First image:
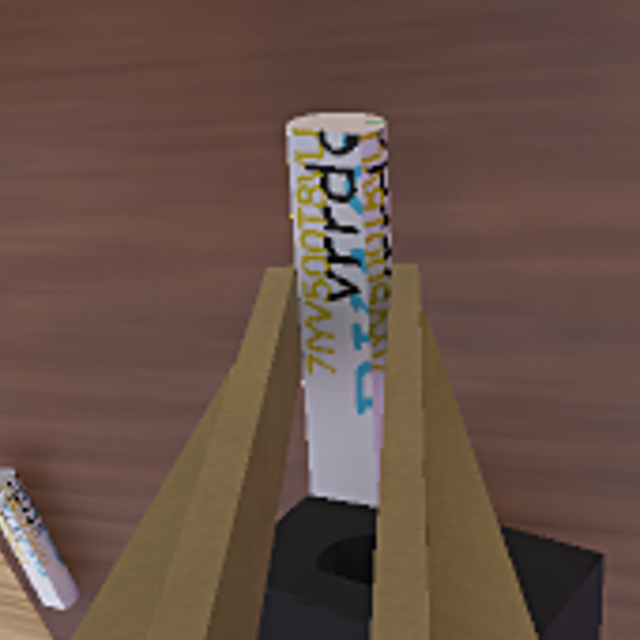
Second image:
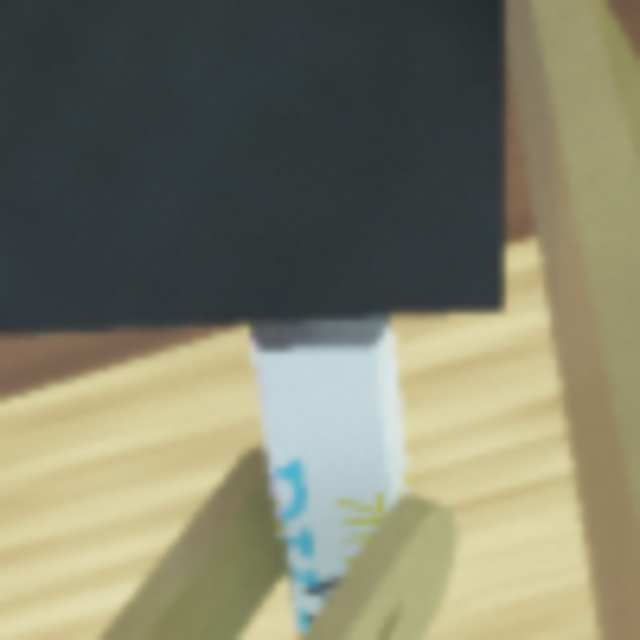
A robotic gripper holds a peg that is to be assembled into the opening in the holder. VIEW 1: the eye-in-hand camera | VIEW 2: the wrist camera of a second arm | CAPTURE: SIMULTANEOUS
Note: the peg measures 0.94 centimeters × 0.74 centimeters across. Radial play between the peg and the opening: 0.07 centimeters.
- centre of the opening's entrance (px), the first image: [366, 563]
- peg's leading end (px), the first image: [356, 489]
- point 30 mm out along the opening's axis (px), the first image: [358, 309]
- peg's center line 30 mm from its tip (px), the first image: [341, 218]
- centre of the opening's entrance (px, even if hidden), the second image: [290, 238]
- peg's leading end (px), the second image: [319, 320]
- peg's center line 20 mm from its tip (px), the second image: [345, 524]
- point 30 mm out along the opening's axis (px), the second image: [306, 570]
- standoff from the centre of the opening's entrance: 8.1 mm
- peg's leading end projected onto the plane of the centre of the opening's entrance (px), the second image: [315, 226]
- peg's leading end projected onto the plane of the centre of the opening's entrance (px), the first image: [358, 553]
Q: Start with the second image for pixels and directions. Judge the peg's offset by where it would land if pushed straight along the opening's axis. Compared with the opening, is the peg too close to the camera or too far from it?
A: Too far
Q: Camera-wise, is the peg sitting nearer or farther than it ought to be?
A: farther
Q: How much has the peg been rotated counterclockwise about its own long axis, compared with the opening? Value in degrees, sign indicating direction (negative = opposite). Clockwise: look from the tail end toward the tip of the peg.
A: 5
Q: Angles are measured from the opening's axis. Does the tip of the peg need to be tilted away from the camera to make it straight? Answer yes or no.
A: yes
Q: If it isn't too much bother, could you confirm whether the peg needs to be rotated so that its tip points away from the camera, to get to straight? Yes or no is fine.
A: Yes
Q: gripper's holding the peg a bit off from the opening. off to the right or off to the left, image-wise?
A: to the right
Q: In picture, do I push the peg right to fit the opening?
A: No
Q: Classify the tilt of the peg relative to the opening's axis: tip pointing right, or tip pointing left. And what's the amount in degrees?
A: left, 3°
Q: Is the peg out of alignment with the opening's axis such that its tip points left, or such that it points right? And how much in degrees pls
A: left, 3°
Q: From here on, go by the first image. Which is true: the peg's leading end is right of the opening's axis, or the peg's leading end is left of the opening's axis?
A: left
